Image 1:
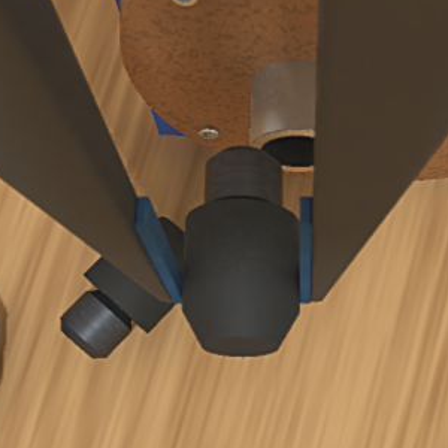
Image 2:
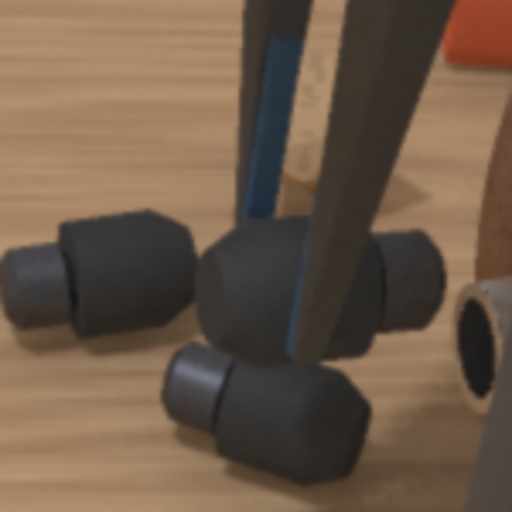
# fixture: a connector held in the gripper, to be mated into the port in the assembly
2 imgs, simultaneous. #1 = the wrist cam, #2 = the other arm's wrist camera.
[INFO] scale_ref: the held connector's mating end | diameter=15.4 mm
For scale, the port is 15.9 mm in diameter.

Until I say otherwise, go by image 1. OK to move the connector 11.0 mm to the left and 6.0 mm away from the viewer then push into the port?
Not yet. That move goes the wrong way. Swing the connector's back end 5° away from the viewer, pivoting on its tip. Shift the connector 11.0 mm to the right and 6.0 mm away from the viewer. Then guide it straight in.
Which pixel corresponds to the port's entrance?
(298, 151)
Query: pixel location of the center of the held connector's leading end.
(244, 159)
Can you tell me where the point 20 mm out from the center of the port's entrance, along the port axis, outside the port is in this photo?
(297, 244)
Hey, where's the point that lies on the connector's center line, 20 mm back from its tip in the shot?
(242, 253)
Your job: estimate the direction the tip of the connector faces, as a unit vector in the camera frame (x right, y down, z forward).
[-0.01, -0.96, 0.27]
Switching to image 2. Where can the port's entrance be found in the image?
(476, 348)
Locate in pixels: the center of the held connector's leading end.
(432, 279)
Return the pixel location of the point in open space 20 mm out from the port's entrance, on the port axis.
(362, 369)
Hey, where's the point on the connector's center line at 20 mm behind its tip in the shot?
(319, 289)
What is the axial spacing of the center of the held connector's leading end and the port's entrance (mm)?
4.6
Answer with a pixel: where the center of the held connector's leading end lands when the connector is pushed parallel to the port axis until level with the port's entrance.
(458, 274)
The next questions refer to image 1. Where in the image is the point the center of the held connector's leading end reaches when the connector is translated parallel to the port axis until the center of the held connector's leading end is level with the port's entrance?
(244, 137)
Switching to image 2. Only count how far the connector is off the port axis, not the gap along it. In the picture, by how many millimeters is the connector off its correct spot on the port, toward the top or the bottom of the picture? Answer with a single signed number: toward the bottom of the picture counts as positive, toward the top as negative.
-11.7 mm
